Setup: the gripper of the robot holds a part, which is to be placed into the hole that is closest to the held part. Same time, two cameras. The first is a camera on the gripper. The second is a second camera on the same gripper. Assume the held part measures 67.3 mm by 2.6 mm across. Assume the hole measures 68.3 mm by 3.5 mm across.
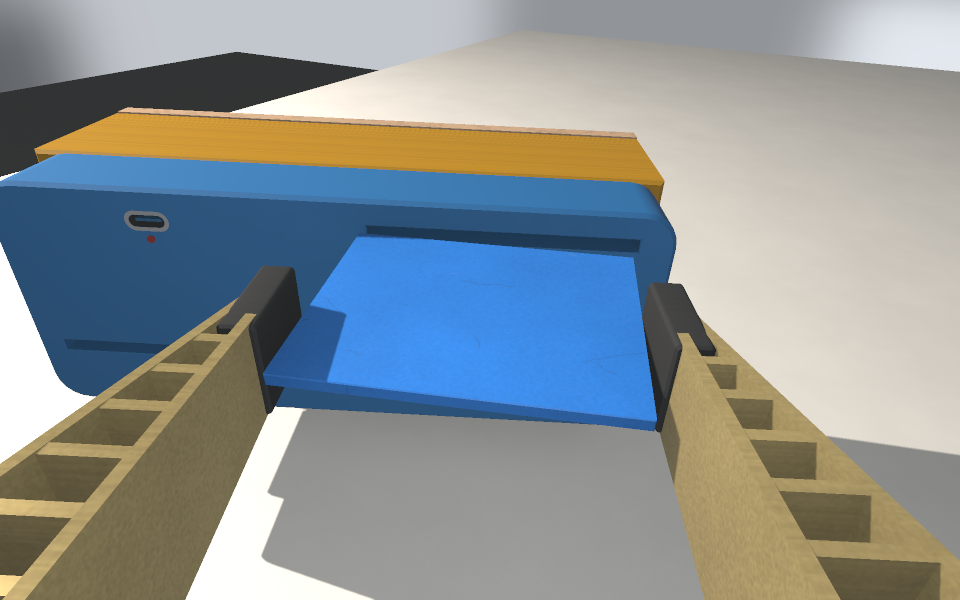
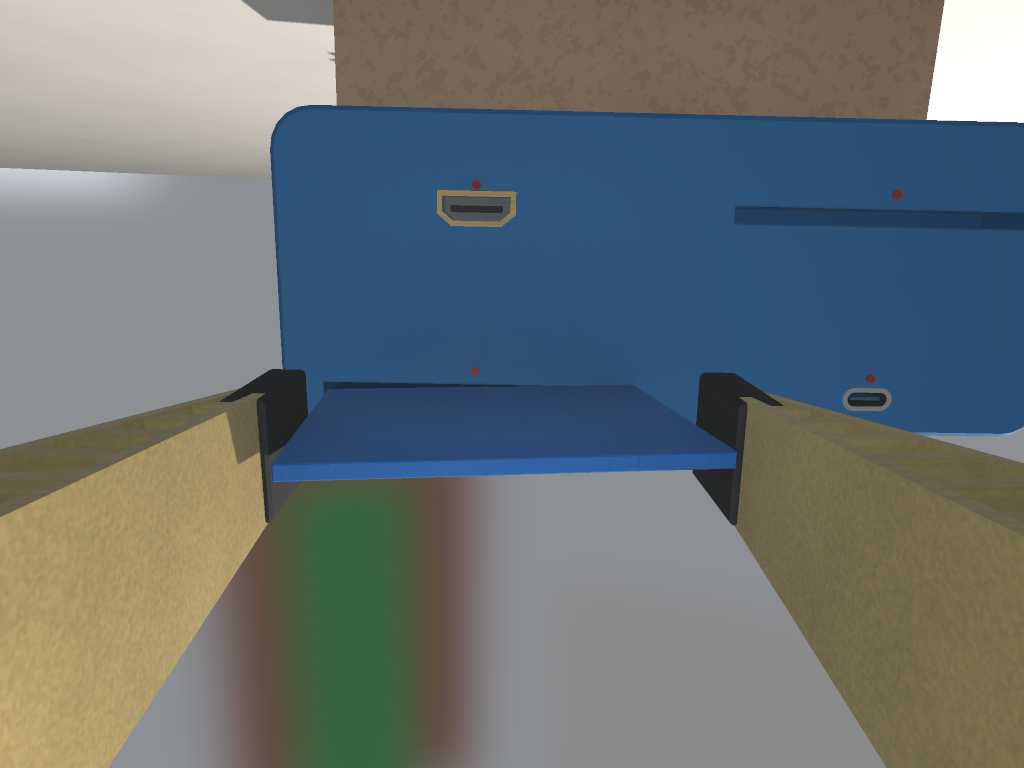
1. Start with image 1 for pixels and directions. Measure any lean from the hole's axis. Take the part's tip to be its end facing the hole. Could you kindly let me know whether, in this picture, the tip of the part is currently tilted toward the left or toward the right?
The tip is tilted toward the right.
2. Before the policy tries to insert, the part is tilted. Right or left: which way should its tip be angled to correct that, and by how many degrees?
Left, 6 degrees
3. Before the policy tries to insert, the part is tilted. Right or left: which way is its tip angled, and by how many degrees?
Right, 6 degrees
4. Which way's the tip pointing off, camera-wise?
Toward the camera.
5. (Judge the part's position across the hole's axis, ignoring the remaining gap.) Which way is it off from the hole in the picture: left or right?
Left
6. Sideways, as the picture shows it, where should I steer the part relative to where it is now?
Further right
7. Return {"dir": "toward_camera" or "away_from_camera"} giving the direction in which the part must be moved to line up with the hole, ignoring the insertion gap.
{"dir": "toward_camera"}
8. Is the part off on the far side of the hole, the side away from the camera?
Yes
